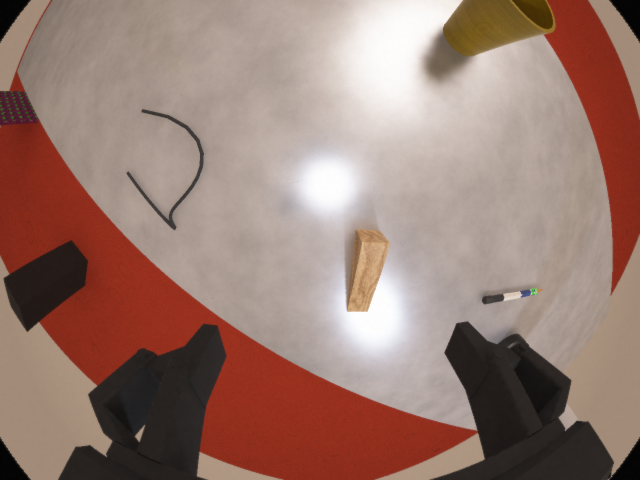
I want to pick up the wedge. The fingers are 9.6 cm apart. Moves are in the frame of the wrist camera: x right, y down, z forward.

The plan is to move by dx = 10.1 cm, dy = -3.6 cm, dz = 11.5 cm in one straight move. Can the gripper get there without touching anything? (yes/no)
no

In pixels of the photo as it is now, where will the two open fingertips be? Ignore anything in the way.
[390, 246] and [476, 247]

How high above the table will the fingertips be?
1.7 cm

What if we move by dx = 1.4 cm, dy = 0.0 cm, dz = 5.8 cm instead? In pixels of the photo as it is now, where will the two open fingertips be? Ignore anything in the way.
[279, 306] and [425, 303]

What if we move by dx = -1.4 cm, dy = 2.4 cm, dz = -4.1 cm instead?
[155, 441] and [453, 452]

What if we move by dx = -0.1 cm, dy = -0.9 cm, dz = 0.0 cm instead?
[218, 322] and [451, 320]

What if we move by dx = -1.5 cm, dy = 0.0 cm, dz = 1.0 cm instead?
[201, 329] and [411, 334]
